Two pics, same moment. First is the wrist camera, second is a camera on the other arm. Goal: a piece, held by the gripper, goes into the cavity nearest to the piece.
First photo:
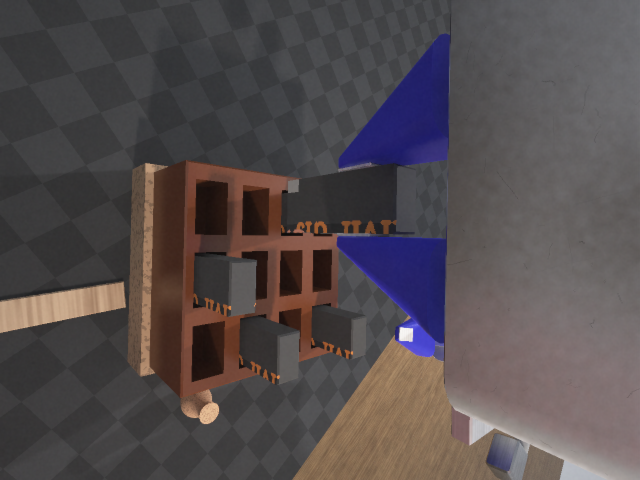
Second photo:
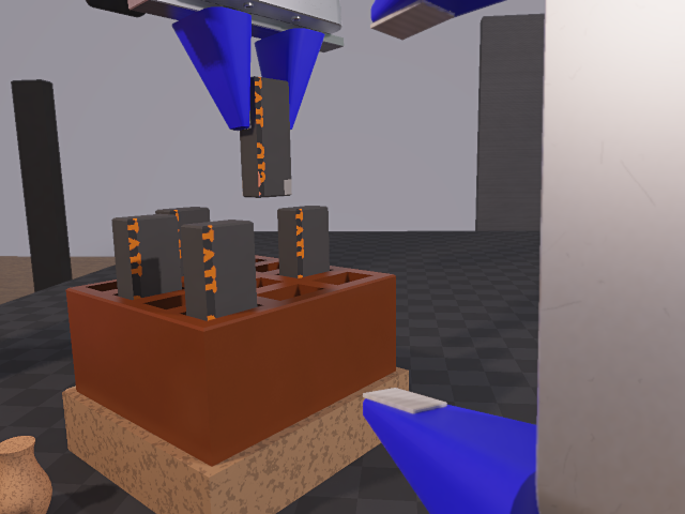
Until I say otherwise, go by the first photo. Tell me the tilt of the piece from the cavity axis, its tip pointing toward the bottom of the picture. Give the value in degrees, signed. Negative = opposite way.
0

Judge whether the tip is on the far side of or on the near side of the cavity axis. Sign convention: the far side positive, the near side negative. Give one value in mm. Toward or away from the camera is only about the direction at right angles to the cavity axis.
-1

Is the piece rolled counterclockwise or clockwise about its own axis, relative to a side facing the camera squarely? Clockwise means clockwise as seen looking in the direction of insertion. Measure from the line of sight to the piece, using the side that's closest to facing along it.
Clockwise
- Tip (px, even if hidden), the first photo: [297, 207]
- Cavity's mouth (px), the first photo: [256, 210]
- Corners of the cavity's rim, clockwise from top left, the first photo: [243, 184], [269, 188], [268, 235], [241, 235]
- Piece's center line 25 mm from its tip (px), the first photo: [332, 205]
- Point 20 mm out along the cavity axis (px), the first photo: [275, 209]
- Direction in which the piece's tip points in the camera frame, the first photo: [-0.68, -0.01, 0.74]
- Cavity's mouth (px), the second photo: [271, 266]
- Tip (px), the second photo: [267, 196]
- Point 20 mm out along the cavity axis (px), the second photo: [269, 232]
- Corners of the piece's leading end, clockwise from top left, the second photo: [244, 197], [275, 195], [289, 195], [259, 197]
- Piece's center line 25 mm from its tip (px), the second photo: [266, 151]
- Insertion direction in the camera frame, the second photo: [0.02, 0.99, 0.17]
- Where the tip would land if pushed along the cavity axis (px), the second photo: [270, 266]
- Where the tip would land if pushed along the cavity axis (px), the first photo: [255, 210]

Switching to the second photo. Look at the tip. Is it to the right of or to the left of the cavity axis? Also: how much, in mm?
0 mm
